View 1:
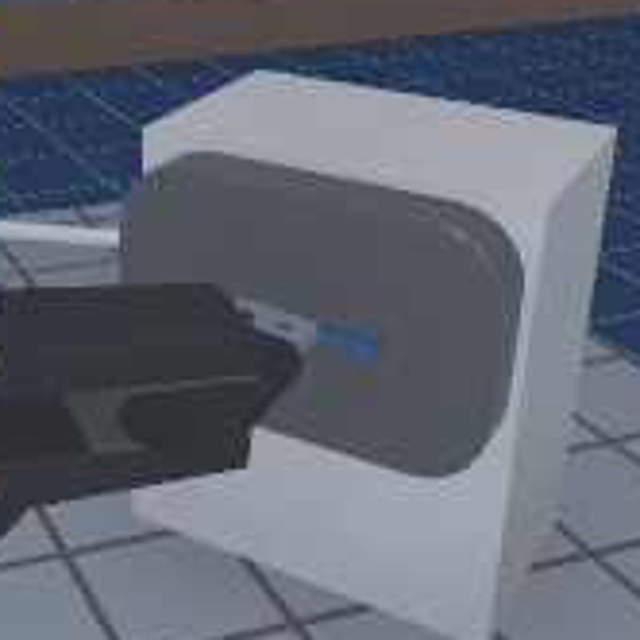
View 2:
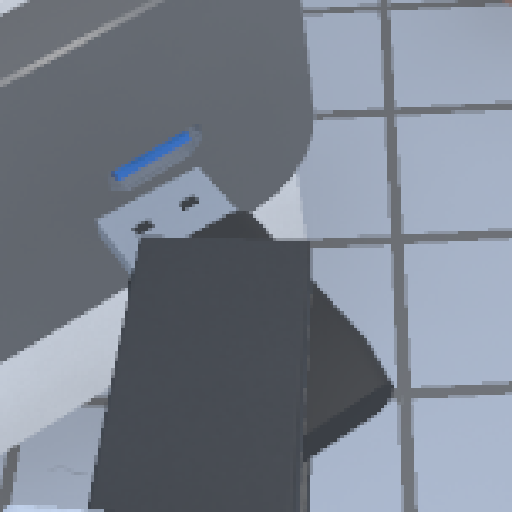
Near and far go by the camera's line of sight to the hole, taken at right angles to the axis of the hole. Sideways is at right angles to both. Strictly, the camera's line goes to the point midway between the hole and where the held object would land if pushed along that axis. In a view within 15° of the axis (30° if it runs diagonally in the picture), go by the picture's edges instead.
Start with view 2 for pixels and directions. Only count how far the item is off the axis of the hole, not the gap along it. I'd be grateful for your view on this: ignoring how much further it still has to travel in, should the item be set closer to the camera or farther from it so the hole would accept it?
farther
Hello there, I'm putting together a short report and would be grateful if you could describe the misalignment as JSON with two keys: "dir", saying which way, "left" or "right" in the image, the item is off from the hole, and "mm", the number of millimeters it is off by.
{"dir": "left", "mm": 4}
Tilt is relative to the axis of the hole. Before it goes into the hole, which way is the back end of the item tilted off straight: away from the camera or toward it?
The back end is tilted 4° away from the camera.
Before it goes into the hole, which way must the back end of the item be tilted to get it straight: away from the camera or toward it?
The back end must be tilted 4° toward the camera.
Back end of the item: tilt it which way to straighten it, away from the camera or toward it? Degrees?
Toward the camera, 4°
